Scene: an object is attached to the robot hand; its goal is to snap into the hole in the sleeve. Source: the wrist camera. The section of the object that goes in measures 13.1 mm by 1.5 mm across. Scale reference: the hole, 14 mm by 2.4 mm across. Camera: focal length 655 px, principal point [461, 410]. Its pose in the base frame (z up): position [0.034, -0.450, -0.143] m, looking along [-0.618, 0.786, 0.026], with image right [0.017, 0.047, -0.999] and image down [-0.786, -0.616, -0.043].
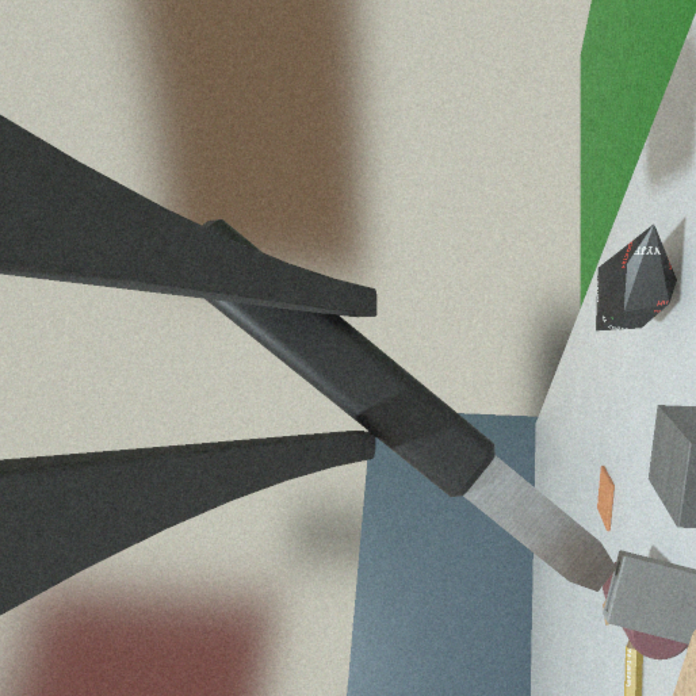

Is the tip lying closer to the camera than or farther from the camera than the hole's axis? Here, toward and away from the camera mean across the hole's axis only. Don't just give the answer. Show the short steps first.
Tip at [607, 579], hole at [613, 585]
Gap along the axis ≈ 3.0 mm
Pushed straight in, it lands at [618, 582]
Its miss has a component of 4.3 px closer to the camera
Scale that way ≈ 1.01 px/mm
Offset = 4.3 / 1.01 = 4.3 mm
So: closer

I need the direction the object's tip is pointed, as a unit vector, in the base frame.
[-0.55, -0.27, -0.79]

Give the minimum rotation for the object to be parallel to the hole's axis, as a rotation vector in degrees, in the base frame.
[10, -25, 1]

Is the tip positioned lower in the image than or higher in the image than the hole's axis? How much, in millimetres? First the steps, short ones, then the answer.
Tip at [607, 579], hole at [613, 585]
Gap along the axis ≈ 3.0 mm
Pushed straight in, it lands at [618, 582]
Its miss has a component of 4.5 px up in the image
Scale that way ≈ 3.86 px/mm
Offset = 4.5 / 3.86 = 1.2 mm
So: higher, 1.2 mm

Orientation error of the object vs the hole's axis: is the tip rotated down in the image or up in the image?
down

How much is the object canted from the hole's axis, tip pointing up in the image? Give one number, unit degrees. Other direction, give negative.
-23

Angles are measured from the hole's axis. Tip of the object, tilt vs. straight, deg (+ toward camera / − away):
-13°

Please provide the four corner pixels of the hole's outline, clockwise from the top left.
[618, 559], [620, 561], [607, 612], [605, 609]

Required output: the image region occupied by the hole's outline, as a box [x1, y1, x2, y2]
[605, 559, 620, 612]

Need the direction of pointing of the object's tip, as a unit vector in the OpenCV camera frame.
[0.77, 0.63, 0.11]

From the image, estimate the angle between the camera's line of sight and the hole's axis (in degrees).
75 degrees

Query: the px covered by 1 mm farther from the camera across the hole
1.0

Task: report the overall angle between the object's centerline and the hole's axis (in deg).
27 degrees
